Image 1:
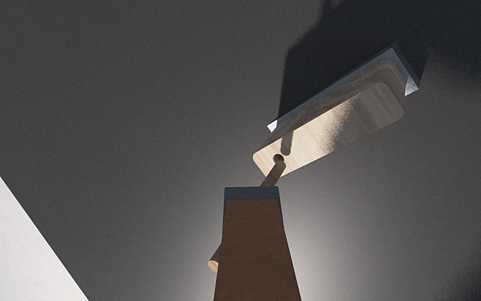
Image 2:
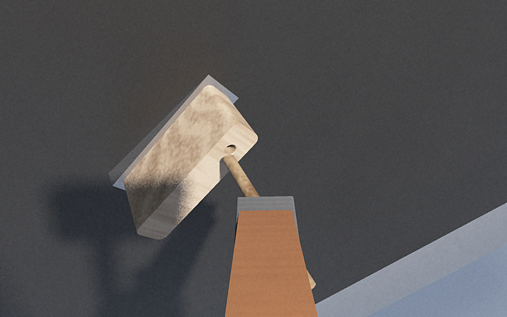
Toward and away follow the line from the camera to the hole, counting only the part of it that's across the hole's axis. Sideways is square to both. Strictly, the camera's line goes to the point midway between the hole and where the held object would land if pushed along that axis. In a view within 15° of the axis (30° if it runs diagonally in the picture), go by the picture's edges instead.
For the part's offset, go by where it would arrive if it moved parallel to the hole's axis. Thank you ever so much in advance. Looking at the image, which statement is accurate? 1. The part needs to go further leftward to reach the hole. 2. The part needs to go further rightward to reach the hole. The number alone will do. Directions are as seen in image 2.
2
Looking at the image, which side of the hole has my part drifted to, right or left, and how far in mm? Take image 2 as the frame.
Left, 2.7 mm
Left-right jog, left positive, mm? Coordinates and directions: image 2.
-2.7 mm
